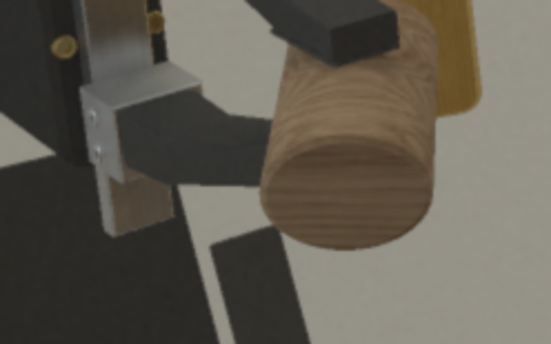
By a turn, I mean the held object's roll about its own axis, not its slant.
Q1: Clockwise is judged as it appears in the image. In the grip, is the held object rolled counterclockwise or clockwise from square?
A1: Clockwise
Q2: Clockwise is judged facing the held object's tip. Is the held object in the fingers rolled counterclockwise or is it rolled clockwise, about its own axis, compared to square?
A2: Clockwise
